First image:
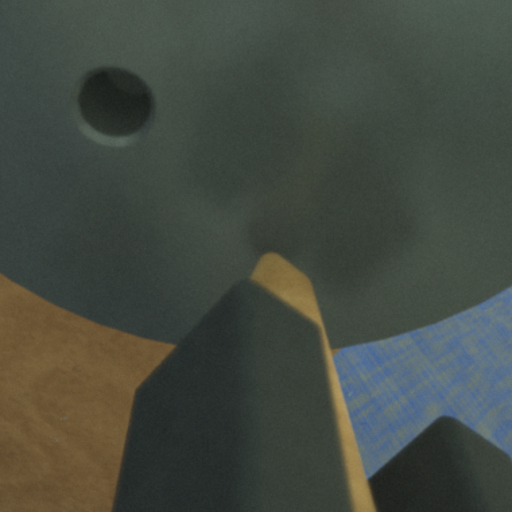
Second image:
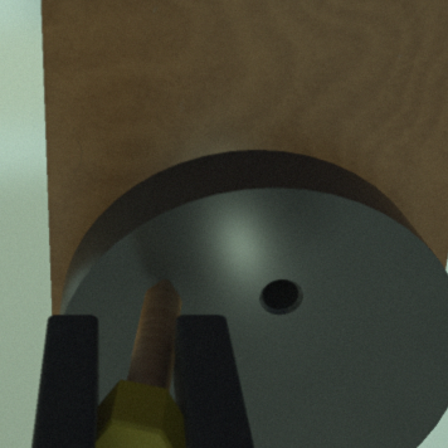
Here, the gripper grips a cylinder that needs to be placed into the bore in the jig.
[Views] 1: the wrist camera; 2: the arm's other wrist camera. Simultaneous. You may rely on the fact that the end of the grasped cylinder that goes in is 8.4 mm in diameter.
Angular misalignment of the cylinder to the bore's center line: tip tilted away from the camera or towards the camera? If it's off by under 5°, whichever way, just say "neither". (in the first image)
towards

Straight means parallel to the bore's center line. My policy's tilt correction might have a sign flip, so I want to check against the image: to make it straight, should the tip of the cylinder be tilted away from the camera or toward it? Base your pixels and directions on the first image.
The tip should be tilted away from the camera.

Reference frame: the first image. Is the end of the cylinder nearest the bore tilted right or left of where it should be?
left

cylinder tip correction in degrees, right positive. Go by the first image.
11

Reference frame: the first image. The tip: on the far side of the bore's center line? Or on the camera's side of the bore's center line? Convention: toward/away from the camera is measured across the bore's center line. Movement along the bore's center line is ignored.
far side

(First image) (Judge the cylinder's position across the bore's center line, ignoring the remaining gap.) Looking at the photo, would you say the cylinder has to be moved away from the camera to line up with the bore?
No
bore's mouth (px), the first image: (112, 107)
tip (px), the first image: (270, 260)
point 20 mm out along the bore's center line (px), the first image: (58, 206)
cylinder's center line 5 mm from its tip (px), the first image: (277, 293)
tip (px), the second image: (165, 284)
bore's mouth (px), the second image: (281, 297)
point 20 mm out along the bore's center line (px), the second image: (309, 373)
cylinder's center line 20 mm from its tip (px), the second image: (153, 356)
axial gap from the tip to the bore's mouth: 0.7 mm
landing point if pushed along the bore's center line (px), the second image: (165, 281)
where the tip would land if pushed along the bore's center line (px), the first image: (270, 257)
